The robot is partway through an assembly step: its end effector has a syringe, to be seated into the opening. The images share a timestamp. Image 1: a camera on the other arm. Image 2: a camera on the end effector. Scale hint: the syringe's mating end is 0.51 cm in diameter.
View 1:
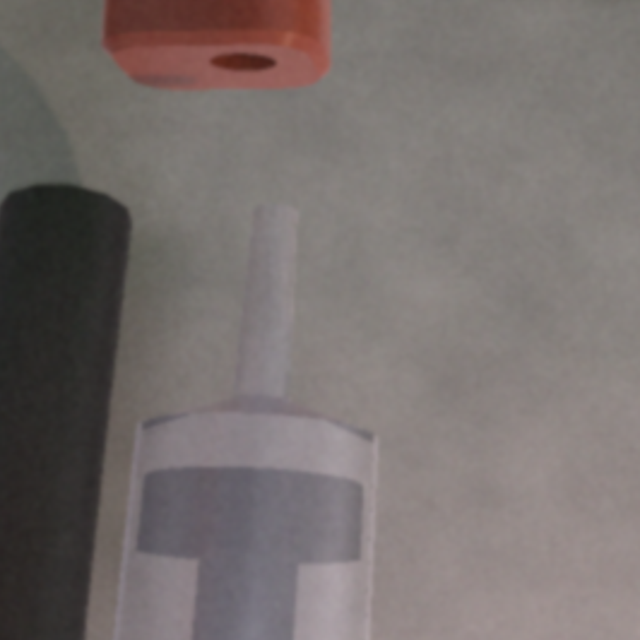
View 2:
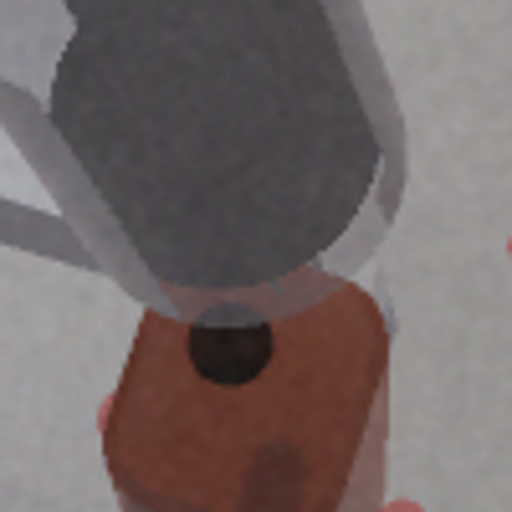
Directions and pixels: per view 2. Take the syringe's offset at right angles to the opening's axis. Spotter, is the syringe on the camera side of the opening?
No

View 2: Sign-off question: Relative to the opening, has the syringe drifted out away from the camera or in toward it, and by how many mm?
Out away from the camera, 0.8 mm
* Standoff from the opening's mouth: 13.4 mm
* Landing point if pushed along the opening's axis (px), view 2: [297, 325]
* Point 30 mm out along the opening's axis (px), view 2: [209, 208]
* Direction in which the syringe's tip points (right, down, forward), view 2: [0.16, 0.38, 0.91]
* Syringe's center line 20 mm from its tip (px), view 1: [259, 425]

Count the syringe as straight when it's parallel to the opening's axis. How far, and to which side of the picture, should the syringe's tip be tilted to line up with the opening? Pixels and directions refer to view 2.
7.9° to the left

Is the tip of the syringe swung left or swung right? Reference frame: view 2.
It's swung right.
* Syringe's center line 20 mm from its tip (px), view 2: [239, 166]
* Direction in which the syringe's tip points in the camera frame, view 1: [0.03, -0.92, 0.39]
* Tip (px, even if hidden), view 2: [292, 268]
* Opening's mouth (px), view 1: [243, 62]
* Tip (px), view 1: [275, 210]

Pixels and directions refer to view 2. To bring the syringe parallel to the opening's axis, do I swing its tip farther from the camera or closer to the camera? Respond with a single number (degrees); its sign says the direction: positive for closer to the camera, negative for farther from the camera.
-1.7

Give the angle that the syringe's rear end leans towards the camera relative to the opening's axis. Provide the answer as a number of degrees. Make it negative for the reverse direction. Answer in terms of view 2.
-1.7
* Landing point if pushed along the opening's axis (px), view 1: [278, 73]
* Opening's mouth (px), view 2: [230, 343]

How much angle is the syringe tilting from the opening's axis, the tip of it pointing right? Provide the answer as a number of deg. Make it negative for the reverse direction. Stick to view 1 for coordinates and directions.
+3.0

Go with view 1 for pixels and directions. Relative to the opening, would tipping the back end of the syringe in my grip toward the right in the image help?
Yes

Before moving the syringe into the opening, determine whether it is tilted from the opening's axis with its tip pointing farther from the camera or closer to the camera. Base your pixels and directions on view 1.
Farther

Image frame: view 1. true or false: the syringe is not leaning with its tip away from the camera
false
